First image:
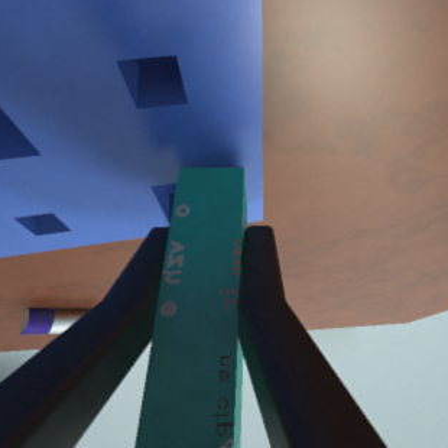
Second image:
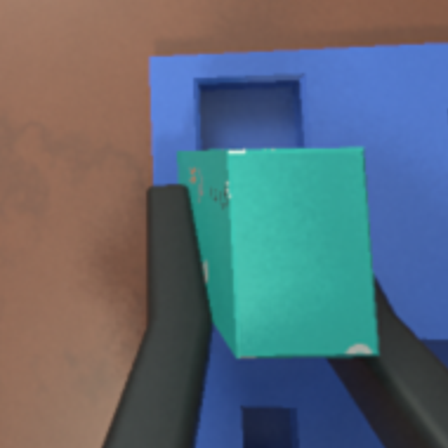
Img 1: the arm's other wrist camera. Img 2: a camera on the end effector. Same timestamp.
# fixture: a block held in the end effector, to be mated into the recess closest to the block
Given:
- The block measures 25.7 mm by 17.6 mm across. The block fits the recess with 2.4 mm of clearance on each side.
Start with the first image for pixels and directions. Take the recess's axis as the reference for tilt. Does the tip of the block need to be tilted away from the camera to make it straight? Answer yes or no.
no
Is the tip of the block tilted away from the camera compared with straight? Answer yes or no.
yes
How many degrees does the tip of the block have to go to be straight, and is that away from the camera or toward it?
2°, toward the camera
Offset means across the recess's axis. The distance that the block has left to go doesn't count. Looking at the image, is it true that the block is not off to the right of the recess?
No
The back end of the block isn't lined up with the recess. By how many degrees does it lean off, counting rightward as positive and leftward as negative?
-8°
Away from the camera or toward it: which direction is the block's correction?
Away from the camera.
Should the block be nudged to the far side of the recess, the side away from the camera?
Yes
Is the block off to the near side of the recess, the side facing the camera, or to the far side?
near
